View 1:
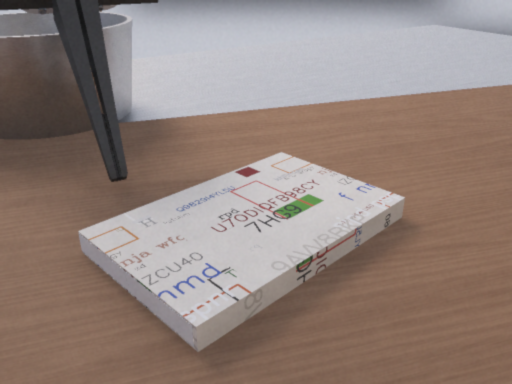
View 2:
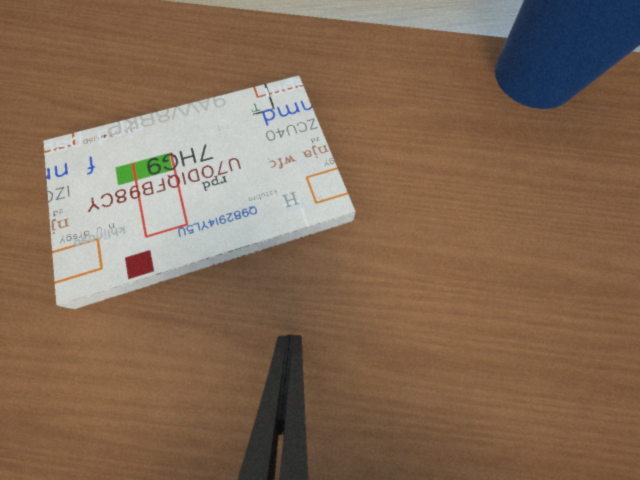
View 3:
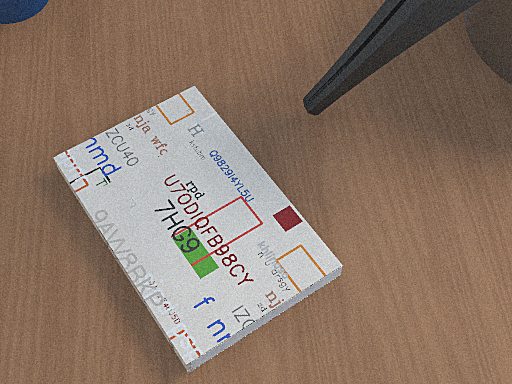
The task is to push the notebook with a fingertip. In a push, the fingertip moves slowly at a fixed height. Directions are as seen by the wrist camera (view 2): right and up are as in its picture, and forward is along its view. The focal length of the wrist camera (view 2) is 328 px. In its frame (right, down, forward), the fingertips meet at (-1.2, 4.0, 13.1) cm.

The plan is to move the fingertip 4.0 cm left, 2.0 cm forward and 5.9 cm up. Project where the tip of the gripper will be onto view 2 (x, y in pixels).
(206, 199)

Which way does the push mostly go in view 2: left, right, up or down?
up

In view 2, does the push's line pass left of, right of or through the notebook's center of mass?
Through it

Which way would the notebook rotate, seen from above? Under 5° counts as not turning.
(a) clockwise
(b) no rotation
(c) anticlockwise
b

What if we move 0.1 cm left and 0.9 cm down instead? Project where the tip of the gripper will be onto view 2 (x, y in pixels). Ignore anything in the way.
(288, 363)
